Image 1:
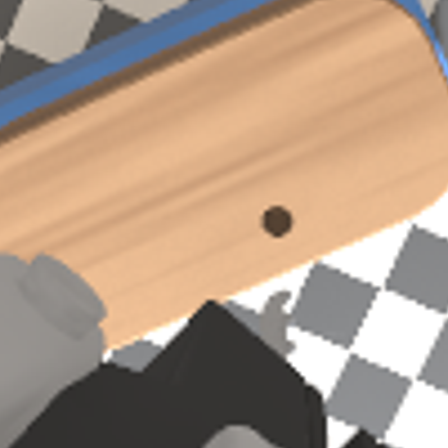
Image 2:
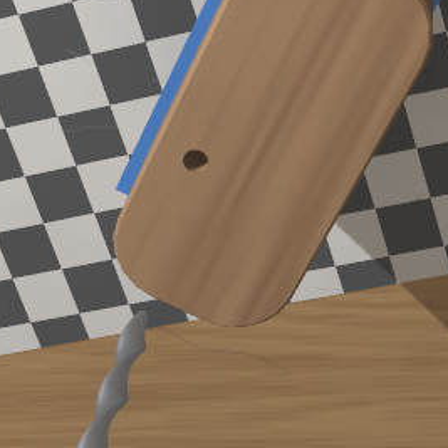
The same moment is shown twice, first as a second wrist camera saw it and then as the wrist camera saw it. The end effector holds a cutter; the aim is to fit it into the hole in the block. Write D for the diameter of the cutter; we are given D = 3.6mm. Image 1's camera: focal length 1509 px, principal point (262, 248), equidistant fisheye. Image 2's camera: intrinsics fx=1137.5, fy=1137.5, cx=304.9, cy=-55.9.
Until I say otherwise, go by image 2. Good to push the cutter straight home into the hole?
Yes. It's lined up and straight, so push it straight in.
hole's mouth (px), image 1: (277, 221)
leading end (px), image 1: (276, 301)
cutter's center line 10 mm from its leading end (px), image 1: (277, 328)
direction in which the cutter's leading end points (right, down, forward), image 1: [0.00, -0.23, 0.97]
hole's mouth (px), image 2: (195, 161)
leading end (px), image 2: (140, 321)
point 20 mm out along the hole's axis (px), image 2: (169, 231)
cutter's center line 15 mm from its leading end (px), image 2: (110, 404)
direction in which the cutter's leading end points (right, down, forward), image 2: [0.10, -0.32, 0.94]
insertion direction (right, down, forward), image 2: [0.10, -0.32, 0.94]
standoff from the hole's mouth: 40 mm
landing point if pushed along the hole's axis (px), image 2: (198, 160)
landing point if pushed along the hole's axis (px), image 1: (273, 219)
